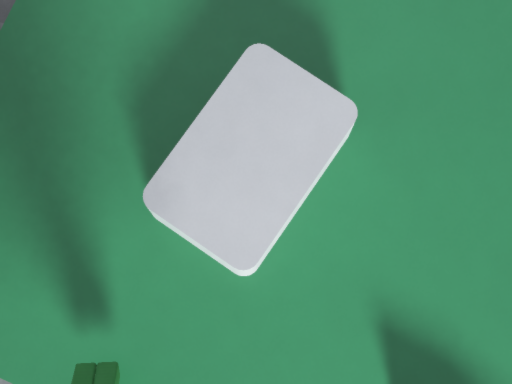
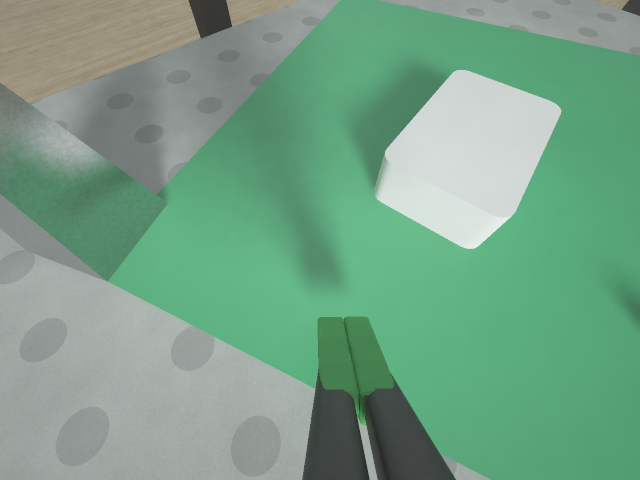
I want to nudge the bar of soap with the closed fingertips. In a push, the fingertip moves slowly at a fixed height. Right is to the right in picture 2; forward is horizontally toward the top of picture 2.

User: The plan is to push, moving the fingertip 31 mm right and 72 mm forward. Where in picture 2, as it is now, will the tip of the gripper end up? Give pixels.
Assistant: (401, 175)

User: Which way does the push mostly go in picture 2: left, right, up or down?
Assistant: up

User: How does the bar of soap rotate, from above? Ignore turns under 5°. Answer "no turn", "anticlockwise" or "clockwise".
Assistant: clockwise

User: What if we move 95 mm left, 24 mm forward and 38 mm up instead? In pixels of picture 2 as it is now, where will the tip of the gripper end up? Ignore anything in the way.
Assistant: (2, 208)

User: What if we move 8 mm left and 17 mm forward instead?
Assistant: (320, 283)

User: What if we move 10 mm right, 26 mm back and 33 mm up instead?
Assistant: (412, 424)

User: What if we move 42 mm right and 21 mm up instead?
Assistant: (495, 313)

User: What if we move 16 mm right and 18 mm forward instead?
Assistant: (383, 280)

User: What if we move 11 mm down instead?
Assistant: (340, 333)
